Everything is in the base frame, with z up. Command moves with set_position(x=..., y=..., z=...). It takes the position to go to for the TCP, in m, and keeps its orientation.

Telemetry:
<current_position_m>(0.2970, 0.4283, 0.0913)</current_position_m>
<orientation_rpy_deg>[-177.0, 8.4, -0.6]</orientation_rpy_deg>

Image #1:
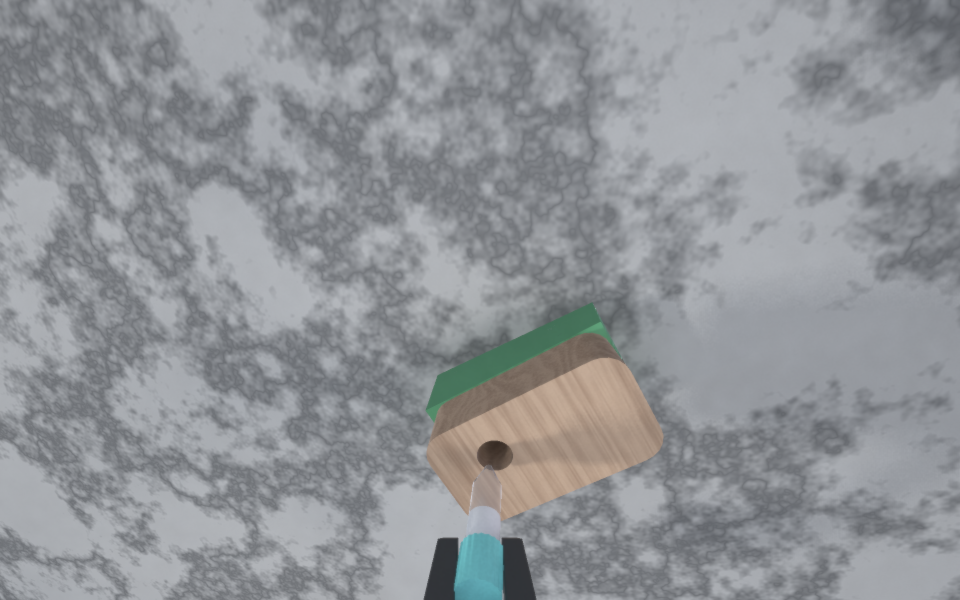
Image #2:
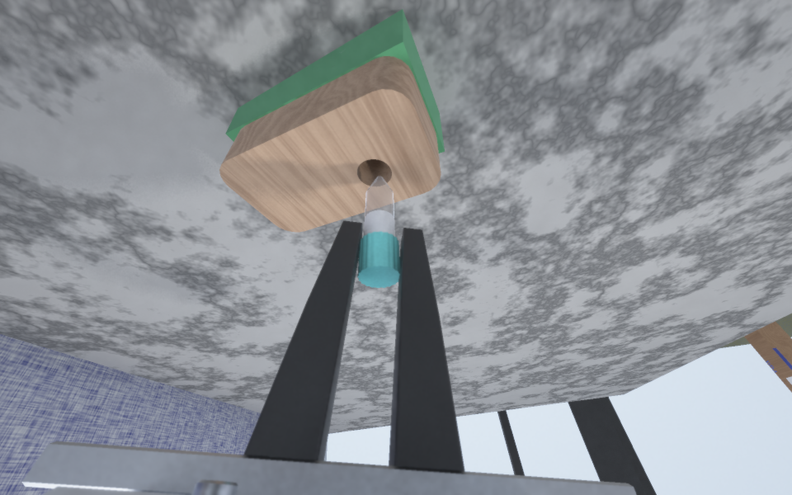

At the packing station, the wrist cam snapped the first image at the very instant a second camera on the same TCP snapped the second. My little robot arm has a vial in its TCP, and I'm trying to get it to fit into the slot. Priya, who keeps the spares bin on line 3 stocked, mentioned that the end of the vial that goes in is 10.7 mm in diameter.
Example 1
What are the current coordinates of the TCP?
(0.2970, 0.4283, 0.0913)
